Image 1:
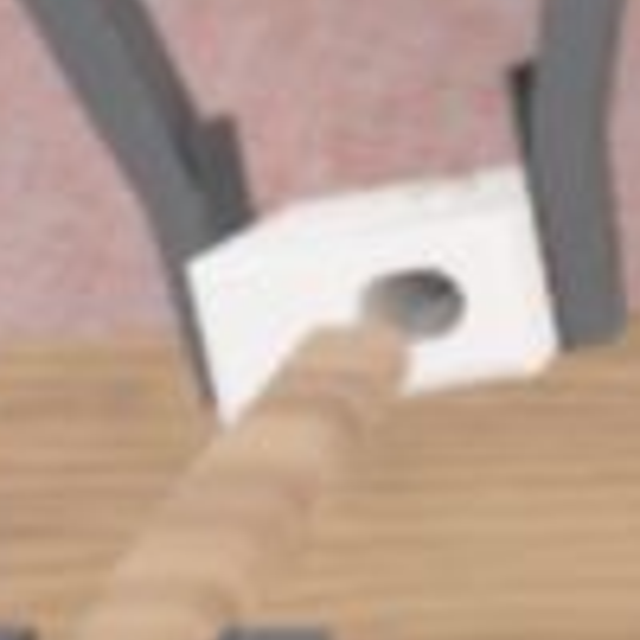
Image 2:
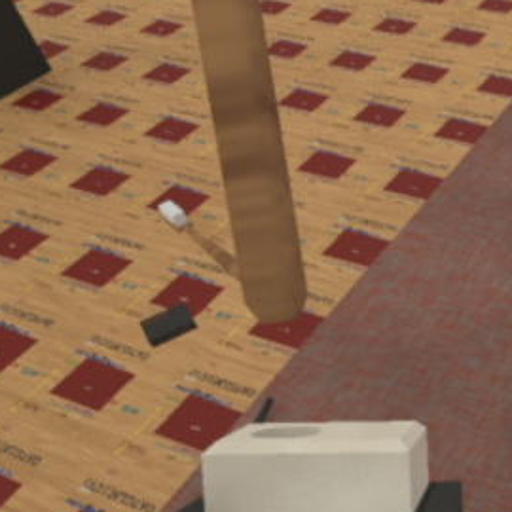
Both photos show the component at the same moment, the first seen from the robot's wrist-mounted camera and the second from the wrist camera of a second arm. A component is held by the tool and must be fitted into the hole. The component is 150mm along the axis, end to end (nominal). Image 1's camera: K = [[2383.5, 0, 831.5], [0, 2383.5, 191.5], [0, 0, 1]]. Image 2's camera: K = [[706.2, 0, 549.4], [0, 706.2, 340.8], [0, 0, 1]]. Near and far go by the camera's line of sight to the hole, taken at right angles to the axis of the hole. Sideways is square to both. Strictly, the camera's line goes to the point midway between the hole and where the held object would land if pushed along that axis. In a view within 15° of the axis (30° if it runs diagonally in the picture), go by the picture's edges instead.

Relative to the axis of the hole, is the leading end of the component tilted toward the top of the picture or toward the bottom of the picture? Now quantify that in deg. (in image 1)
Down, 0.9°
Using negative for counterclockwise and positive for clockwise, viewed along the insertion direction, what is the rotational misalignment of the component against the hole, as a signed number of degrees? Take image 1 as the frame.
+10.5°
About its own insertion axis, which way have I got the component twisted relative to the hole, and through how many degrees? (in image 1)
Clockwise, through 10.5 degrees.
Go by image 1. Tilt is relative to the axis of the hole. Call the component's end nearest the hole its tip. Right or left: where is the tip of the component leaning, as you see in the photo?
left
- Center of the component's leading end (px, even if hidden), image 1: [360, 349]
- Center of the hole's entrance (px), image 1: [410, 306]
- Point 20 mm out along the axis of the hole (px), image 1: [360, 349]
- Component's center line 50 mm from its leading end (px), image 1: [262, 485]
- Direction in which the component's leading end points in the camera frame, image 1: [-0.04, -0.15, 0.99]
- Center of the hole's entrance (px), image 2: [287, 432]
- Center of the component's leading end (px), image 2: [280, 321]
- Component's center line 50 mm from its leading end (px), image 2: [231, 32]
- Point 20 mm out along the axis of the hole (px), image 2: [280, 322]
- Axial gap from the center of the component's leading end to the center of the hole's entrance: 20.2 mm
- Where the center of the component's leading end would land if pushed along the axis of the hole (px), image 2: [286, 432]
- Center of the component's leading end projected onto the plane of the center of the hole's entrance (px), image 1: [410, 305]
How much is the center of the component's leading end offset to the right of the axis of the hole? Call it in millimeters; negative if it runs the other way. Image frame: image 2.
-0.1
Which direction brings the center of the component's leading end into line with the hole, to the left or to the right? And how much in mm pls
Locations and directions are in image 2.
Right, 0.1 mm
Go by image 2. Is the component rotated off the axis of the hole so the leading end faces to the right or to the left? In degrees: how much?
Right, 6.0°
